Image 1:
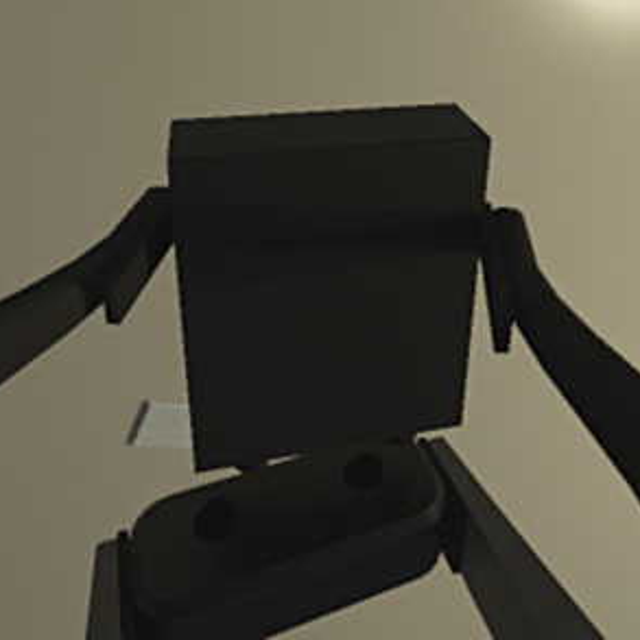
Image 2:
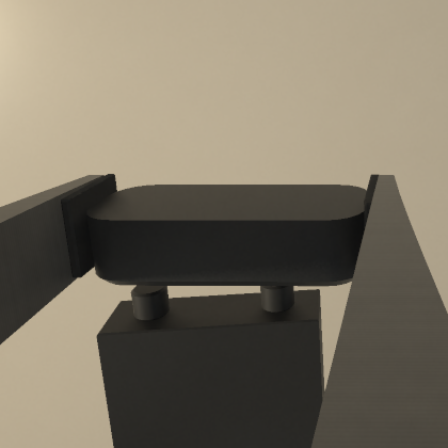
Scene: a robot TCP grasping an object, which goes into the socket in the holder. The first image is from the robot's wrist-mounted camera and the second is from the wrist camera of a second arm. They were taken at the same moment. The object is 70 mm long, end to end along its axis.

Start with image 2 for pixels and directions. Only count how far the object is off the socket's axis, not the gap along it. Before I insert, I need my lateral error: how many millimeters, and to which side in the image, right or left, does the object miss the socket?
7 mm, left
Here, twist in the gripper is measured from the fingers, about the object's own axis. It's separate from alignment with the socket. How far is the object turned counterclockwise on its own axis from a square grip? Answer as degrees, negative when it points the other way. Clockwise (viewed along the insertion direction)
18
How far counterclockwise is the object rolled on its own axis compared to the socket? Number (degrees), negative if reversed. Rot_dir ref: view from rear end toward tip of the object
-8
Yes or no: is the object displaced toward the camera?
No
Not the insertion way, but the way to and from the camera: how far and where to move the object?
5 mm closer to the camera
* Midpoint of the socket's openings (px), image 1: (292, 493)
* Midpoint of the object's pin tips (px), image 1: (326, 443)
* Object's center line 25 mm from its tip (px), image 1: (327, 345)
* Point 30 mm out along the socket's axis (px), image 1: (290, 375)
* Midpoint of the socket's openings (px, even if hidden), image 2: (240, 261)
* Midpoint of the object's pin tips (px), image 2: (213, 283)
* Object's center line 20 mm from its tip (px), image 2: (220, 354)
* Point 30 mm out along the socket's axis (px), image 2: (249, 371)
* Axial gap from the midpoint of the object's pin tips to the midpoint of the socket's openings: 7 mm
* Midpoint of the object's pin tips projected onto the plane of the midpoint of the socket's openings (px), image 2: (210, 256)
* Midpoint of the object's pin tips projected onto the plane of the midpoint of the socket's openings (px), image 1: (326, 470)
